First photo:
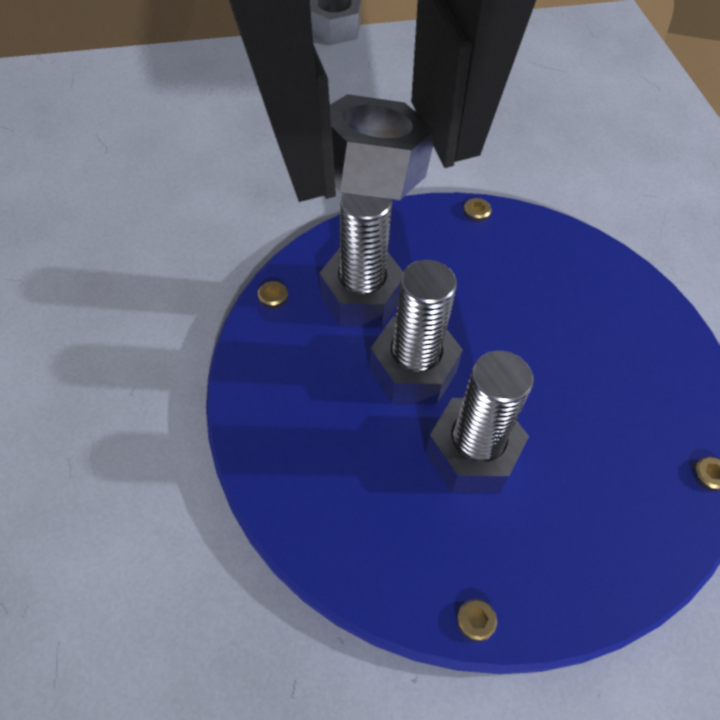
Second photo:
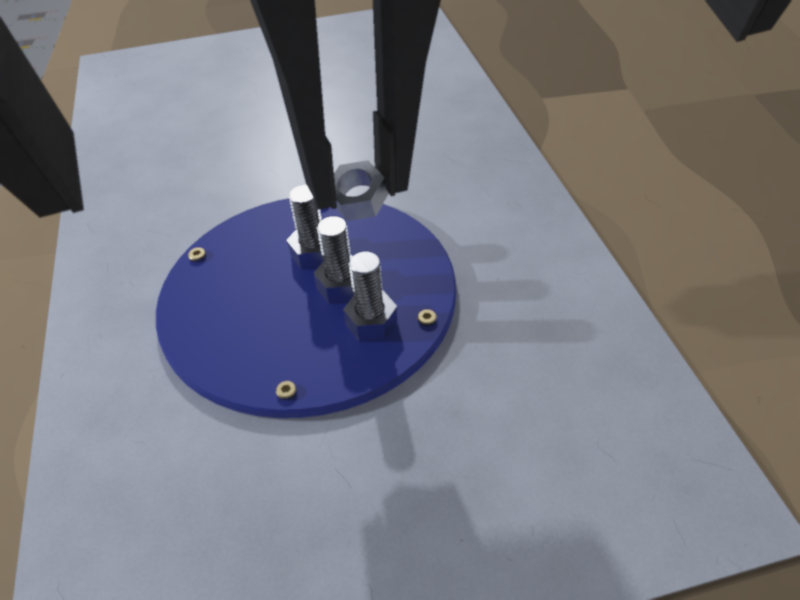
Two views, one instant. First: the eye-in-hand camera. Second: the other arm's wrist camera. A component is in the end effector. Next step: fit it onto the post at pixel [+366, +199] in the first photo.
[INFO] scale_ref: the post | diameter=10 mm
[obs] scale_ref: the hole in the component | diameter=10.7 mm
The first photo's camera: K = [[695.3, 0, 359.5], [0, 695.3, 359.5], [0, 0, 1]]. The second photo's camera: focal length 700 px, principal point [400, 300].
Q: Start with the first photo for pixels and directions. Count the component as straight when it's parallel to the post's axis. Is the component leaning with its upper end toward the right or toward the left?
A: Its upper end is leaning toward the right.
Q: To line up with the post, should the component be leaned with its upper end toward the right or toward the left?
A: Its upper end should be leaned toward the left.
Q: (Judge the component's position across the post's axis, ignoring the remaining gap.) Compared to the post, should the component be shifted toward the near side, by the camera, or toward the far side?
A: Toward the far side, 11.0 mm.
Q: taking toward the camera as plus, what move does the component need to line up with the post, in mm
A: -11.0 mm
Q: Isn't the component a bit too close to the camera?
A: Yes
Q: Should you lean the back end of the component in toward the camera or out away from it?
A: toward
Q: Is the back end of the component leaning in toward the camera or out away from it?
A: away
